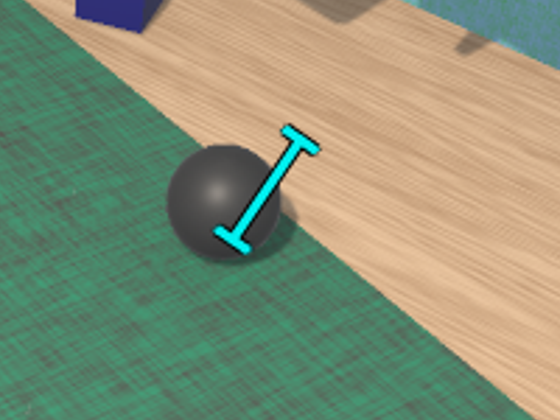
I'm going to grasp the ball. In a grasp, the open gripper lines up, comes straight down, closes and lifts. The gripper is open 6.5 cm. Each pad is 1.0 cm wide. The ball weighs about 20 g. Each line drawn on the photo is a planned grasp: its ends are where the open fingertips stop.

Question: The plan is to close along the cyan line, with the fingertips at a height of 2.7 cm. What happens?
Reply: It slips out of the fingers as they lift.
